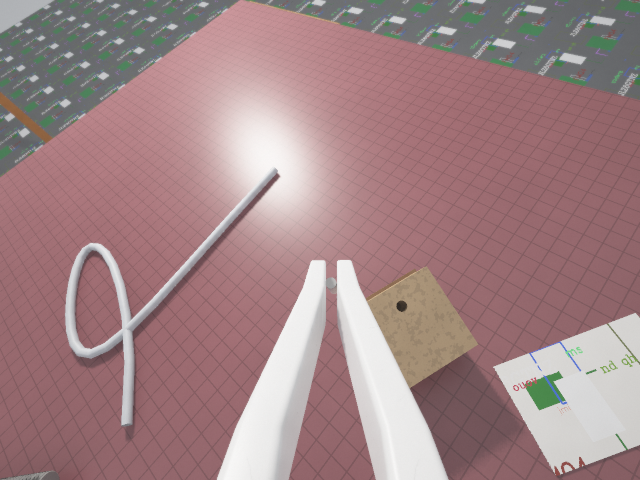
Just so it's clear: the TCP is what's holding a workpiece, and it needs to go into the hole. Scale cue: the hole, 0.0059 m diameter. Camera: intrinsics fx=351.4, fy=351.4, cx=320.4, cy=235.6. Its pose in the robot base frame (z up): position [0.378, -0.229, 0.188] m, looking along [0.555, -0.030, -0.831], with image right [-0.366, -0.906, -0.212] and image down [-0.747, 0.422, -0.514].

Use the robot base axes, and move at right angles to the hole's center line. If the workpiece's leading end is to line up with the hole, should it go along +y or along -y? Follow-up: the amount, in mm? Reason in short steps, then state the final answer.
Move right ≈ 36.3 mm, along [-0.38, -0.91, -0.19]
Move down in the image ≈ 8.1 mm, along [-0.85, 0.42, -0.32]
y: 36.3 × -0.91 + 8.1 × 0.42 = -29.6 mm
=> -y, 29.6 mm
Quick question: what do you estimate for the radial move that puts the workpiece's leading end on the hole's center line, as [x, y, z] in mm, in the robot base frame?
[-20.5, -29.6, -9.3]
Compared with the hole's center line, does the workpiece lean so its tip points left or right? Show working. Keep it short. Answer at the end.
Tip at (334, 289)
30 mm back along its center line: (331, 284)
If it were straight, that would be at (334, 284)
The difference has a component of 3.1 px left
At about 2.33 px/mm, that's 3.1 / 2.33 = 1.3 mm
Its back end leans asin(1.3 / 30) = 2° that way, so its tip points right
=> right
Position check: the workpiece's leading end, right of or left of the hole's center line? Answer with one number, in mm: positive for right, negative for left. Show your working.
Tip at (334, 289), hole at (401, 306)
Gap along the axis ≈ 11.3 mm
Pushed straight in, it lands at (333, 291)
Its miss has a component of 67.4 px left
Scale that way ≈ 1.86 px/mm
Offset = 67.4 / 1.86 = 36.2 mm
=> -36.2
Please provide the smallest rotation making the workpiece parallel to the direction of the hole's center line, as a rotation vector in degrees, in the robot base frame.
[2, -1, 1]
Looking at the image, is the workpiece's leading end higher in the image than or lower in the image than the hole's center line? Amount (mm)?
higher, 8.1 mm
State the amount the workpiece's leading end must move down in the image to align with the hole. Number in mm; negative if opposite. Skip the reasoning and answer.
+8.1
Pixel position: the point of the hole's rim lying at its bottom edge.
(402, 311)
